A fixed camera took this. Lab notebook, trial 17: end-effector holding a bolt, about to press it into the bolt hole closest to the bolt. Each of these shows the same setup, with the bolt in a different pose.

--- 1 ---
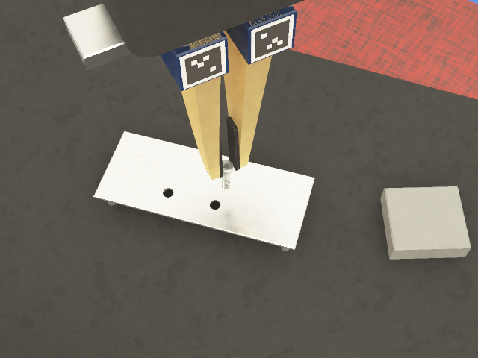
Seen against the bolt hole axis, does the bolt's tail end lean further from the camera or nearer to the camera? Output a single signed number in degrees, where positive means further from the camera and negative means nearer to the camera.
-3
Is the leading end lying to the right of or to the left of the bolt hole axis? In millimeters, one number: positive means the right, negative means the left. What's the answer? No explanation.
5.8
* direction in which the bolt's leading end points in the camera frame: [-0.04, 0.46, 0.89]

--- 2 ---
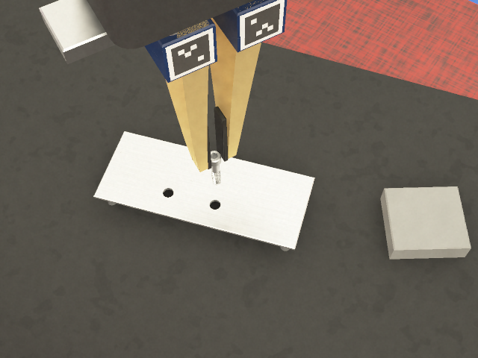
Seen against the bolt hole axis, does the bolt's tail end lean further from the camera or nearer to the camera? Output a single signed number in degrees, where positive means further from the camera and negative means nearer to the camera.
2
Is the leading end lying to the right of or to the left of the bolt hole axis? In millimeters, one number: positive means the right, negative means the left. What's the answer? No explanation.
1.8
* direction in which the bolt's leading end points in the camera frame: [0.02, 0.53, 0.85]

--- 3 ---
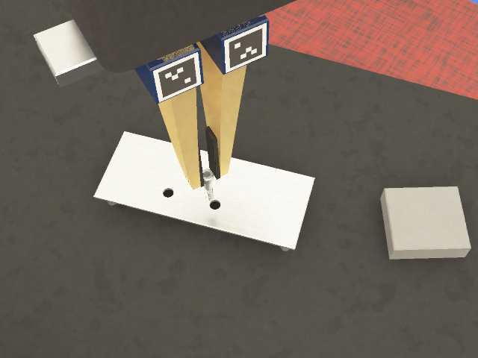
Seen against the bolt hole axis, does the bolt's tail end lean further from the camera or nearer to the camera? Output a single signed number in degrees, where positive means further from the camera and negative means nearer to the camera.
1
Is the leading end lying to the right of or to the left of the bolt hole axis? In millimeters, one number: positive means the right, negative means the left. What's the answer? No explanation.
-2.3
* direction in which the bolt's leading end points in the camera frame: [0.01, 0.51, 0.86]

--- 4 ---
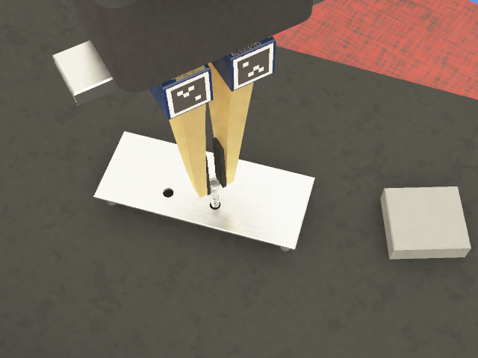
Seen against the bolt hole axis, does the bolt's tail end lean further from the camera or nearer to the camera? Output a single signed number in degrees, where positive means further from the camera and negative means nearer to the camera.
0
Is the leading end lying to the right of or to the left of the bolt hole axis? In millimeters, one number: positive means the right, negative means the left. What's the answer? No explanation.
0.1
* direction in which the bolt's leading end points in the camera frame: [0.01, 0.50, 0.87]

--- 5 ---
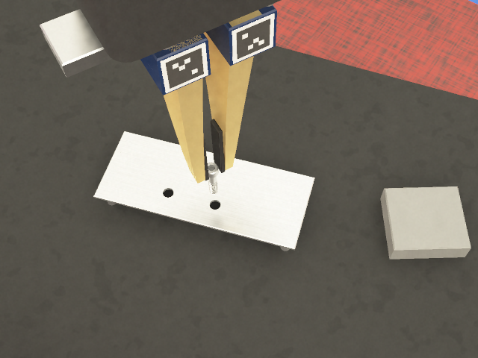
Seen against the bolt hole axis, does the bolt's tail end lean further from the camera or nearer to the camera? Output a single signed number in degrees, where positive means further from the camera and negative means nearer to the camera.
0
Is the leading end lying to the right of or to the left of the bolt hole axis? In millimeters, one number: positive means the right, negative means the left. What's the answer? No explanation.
0.0
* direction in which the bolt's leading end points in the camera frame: [0.01, 0.50, 0.87]
